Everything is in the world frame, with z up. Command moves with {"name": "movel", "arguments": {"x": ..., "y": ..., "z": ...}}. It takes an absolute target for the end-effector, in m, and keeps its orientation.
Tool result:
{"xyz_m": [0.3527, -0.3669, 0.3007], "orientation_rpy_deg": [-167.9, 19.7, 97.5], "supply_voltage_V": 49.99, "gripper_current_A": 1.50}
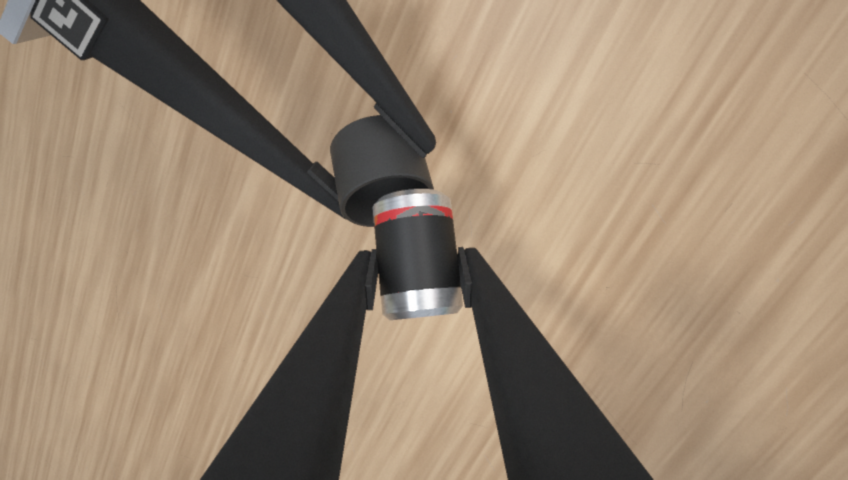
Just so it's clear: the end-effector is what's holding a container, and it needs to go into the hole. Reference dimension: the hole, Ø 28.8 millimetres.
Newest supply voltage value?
49.99 V
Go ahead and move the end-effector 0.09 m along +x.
{"name": "movel", "arguments": {"x": 0.4427, "y": -0.3669, "z": 0.3007}}
